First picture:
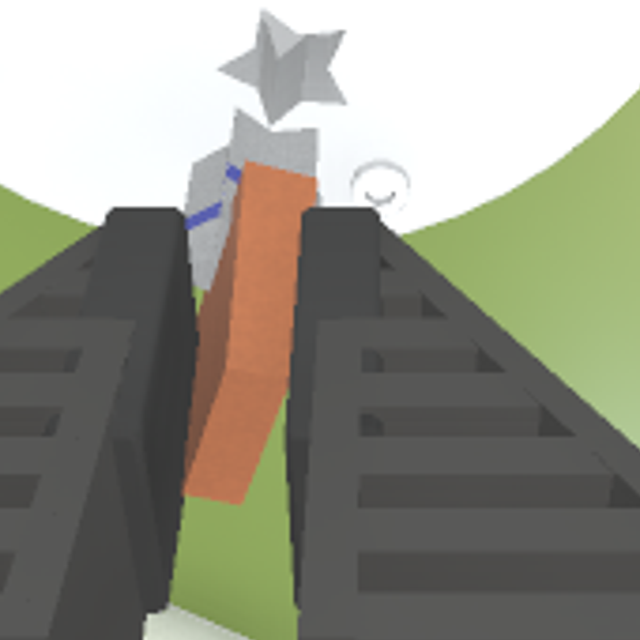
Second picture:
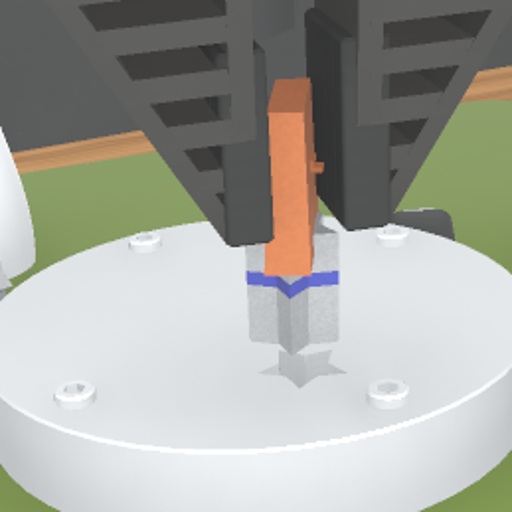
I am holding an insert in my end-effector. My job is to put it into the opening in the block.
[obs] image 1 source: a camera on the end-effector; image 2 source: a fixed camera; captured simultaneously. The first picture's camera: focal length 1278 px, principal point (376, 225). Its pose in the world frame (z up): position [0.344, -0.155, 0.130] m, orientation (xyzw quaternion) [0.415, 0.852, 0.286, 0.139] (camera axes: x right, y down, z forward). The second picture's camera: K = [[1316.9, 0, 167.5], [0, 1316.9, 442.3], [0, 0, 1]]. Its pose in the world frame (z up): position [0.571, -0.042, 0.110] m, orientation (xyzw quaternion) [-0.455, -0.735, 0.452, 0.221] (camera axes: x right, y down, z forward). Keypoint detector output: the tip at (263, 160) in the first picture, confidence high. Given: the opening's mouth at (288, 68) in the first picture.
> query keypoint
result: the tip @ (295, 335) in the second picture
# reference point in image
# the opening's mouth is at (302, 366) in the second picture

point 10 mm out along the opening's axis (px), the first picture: (282, 121)

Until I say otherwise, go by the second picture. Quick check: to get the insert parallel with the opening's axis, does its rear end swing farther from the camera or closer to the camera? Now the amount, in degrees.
2 degrees farther

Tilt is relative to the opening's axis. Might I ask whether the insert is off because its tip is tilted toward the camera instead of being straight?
No
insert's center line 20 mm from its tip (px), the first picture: (249, 295)
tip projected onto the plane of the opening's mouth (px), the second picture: (297, 384)
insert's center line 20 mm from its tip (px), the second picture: (292, 210)
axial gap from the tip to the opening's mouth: 8.4 mm

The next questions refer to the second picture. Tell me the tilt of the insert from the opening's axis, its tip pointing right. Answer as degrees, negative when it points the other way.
-1

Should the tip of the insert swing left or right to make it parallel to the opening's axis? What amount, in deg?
1 degree right
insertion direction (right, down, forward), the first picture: [0.00, -0.60, 0.80]

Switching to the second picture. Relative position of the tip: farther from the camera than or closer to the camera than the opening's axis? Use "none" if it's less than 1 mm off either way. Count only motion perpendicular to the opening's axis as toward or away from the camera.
closer
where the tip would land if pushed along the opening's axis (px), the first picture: (268, 115)
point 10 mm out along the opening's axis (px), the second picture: (300, 308)

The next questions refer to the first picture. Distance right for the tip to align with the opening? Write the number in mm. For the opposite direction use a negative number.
1.4

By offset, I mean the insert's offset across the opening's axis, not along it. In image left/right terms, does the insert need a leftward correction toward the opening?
No

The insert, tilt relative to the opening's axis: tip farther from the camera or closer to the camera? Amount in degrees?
2 degrees closer

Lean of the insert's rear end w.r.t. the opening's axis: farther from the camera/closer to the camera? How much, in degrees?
2 degrees farther
